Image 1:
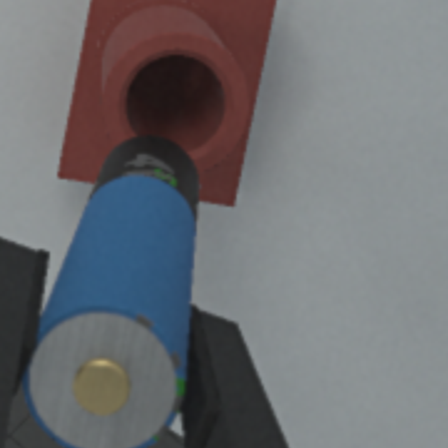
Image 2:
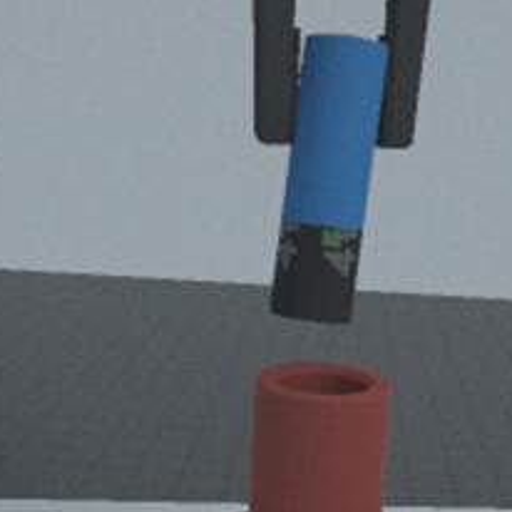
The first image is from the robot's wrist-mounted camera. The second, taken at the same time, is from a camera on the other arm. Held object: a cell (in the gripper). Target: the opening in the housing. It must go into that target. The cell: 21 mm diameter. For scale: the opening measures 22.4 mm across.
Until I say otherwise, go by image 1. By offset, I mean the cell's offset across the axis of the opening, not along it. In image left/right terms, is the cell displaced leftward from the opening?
Yes
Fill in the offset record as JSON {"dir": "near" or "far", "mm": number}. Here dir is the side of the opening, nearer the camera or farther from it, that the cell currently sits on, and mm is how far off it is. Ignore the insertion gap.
{"dir": "far", "mm": 11.4}
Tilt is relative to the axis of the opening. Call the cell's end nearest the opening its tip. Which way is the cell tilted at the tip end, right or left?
Right
